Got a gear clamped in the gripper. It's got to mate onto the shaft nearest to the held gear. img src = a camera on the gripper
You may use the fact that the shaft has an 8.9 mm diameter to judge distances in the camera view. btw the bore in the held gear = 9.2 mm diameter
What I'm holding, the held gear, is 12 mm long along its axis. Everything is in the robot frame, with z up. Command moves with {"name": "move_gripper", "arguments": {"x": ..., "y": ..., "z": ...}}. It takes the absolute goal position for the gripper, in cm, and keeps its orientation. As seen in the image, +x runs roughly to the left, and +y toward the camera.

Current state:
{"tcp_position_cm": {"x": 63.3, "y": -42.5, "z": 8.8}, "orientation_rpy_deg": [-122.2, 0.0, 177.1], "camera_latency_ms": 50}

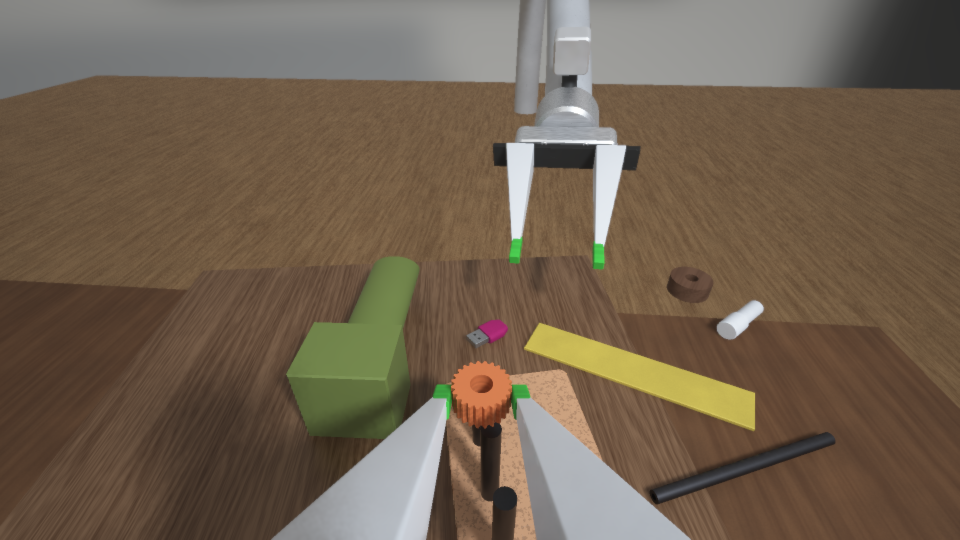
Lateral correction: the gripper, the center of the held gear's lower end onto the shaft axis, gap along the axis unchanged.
{"name": "move_gripper", "arguments": {"x": 62.9, "y": -42.3, "z": 8.8}}
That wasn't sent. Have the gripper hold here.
{"name": "move_gripper", "arguments": {"x": 63.3, "y": -42.5, "z": 8.8}}
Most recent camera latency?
50 ms
